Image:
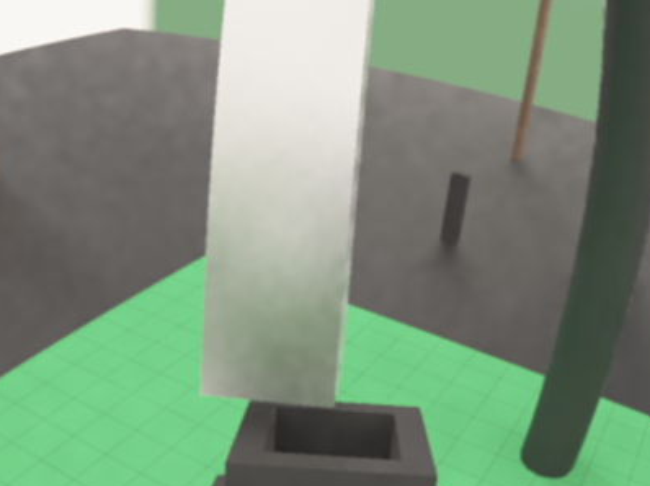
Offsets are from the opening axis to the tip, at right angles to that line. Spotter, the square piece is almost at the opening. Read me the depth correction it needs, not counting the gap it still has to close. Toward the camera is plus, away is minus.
+7 mm
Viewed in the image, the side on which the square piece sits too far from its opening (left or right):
Left
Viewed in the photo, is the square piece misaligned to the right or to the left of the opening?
Left
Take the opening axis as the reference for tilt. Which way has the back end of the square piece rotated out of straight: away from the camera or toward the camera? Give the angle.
Away from the camera, 2°
